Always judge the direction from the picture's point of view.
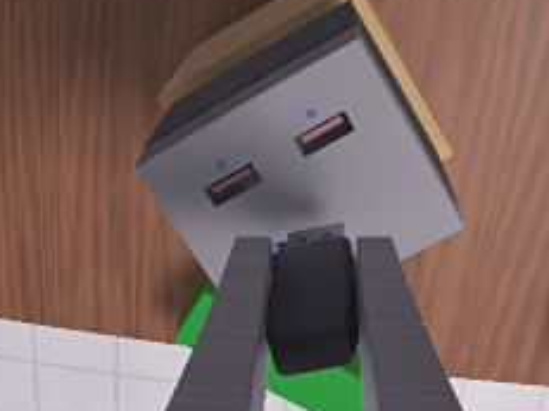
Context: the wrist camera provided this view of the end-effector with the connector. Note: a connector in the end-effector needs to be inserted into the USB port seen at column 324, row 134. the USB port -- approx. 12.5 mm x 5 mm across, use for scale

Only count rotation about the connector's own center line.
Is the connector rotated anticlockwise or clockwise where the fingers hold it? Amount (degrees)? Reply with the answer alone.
Anticlockwise, 13°
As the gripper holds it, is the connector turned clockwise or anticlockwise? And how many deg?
Anticlockwise, 13°
